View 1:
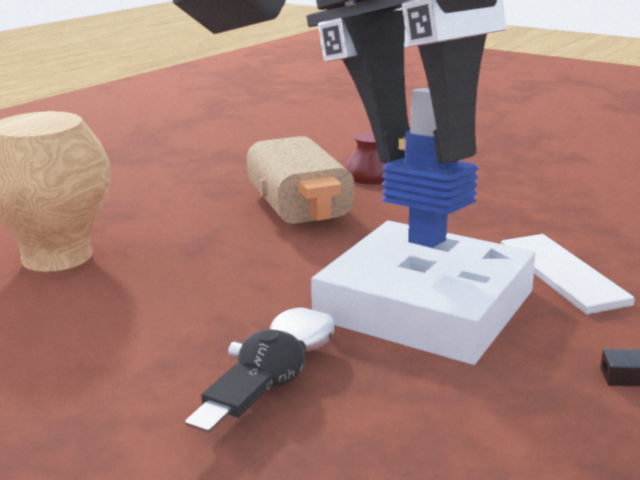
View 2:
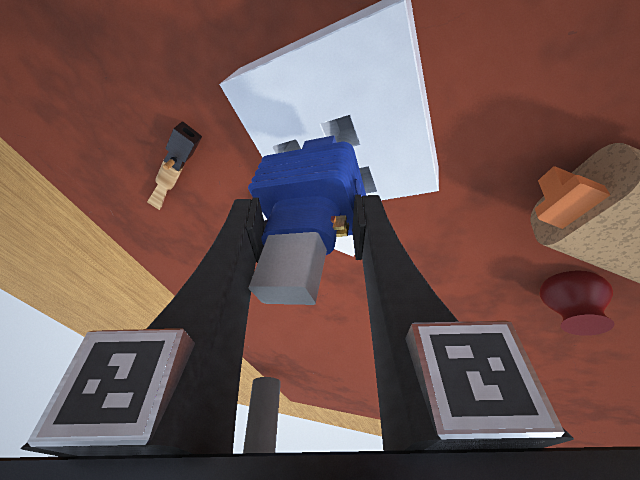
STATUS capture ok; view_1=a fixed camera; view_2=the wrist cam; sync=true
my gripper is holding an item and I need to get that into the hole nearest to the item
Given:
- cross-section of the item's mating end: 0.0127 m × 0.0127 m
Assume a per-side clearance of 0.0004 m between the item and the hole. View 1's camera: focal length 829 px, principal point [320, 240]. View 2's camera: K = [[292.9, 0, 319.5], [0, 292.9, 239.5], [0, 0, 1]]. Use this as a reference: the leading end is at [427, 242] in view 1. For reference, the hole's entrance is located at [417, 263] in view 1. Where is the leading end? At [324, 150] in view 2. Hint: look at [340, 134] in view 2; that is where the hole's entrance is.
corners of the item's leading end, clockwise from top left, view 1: [408, 242], [422, 236], [445, 241], [432, 248]
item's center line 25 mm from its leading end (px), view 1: [429, 188]
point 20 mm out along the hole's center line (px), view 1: [418, 223]
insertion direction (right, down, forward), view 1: [0.01, 0.91, 0.41]
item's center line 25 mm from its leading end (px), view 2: [312, 191]
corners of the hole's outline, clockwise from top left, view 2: [320, 124], [349, 115], [359, 144], [331, 151]
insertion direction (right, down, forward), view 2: [0.25, -0.72, 0.65]
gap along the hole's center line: 12 mm
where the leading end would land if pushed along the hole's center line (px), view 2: [330, 136]
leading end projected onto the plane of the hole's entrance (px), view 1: [426, 266]
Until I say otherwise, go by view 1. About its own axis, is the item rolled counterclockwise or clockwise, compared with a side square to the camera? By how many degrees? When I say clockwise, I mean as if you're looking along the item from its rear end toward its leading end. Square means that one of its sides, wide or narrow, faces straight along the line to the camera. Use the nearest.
clockwise, 29°
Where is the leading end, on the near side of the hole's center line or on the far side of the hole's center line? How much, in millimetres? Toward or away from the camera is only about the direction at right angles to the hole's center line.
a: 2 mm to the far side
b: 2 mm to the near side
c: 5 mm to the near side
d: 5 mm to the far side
b
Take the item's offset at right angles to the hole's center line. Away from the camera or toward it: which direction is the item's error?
Toward the camera.
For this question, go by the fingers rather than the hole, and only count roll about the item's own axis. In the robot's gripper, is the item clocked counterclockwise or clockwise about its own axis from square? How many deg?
counterclockwise, 17°
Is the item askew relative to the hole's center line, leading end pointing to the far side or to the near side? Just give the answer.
near side
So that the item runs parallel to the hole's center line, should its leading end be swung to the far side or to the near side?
far side
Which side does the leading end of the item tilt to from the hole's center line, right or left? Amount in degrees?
0°
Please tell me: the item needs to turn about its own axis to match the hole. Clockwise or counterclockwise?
counterclockwise
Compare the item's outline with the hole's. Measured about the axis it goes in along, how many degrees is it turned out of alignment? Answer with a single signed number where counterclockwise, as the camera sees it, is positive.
-6 degrees
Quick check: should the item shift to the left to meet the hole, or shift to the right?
It should shift to the left.
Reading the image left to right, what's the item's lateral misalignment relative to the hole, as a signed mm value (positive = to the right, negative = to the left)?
+4 mm
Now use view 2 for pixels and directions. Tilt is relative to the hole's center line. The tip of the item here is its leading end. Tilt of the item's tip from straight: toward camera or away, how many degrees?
Toward, 3°
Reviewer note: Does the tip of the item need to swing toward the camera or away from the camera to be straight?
The tip needs to swing 3° away from the camera.
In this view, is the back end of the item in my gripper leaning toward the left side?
No
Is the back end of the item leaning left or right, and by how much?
Right, 5°
